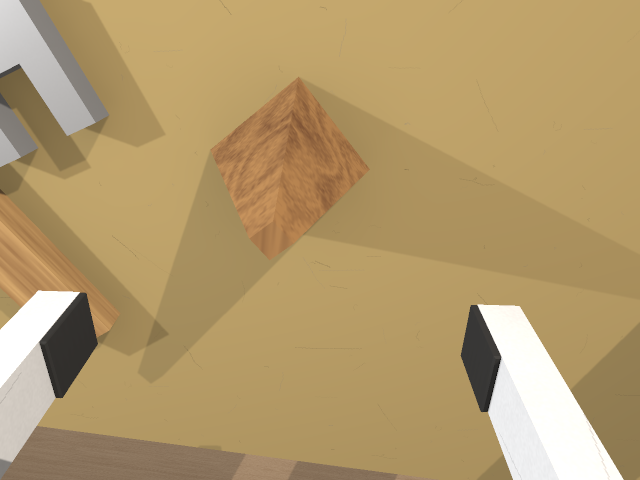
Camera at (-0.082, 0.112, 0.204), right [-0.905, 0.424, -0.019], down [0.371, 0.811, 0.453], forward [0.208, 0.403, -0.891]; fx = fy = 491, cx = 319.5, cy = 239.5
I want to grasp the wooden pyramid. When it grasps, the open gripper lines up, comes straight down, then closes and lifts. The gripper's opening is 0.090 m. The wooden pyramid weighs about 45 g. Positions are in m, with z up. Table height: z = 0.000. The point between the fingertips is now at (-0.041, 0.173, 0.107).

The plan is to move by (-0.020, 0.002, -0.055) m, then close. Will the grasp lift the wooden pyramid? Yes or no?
Yes

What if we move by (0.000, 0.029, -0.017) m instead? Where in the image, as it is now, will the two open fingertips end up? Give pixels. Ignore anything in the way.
(178, 357) and (480, 366)

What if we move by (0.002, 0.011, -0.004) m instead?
(119, 342) and (467, 353)
